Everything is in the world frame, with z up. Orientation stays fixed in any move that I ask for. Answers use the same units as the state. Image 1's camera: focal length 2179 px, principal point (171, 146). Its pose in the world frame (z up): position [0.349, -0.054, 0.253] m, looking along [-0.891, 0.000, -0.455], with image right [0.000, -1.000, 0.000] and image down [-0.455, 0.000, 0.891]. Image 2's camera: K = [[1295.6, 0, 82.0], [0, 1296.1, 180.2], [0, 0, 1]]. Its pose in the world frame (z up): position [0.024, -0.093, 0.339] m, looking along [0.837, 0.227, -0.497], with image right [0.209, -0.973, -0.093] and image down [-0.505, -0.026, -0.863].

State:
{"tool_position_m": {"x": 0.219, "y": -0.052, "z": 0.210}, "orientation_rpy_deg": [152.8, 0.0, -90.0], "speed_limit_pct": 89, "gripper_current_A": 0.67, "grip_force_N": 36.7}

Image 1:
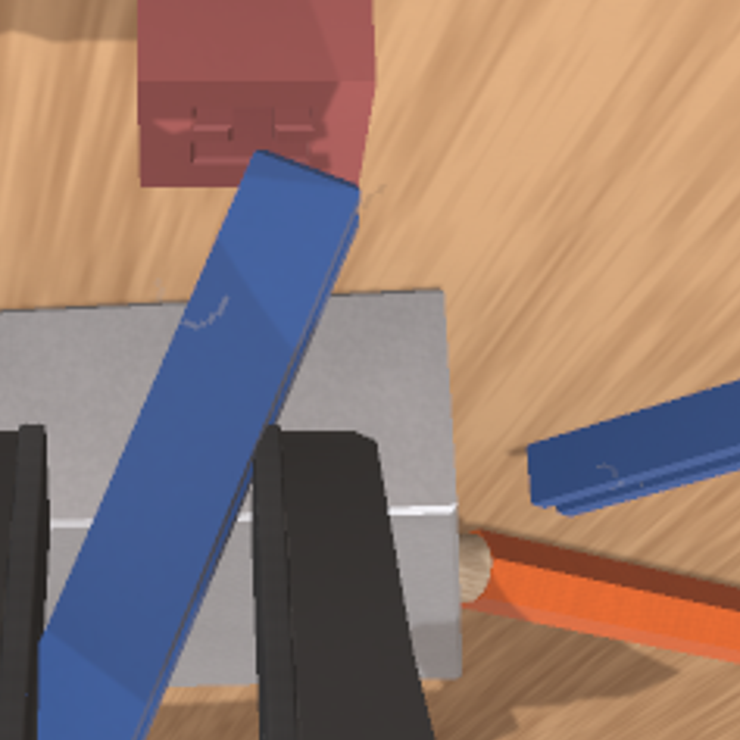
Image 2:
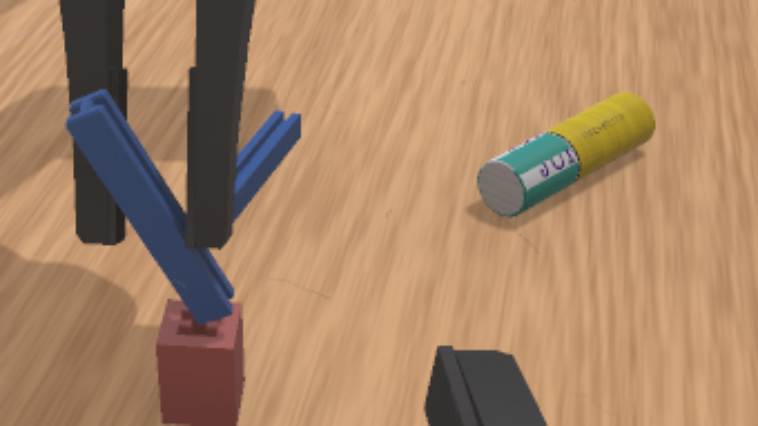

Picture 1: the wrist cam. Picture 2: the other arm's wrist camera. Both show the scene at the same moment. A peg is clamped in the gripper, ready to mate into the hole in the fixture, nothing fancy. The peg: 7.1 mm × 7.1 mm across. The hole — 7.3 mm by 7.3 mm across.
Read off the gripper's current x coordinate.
0.219
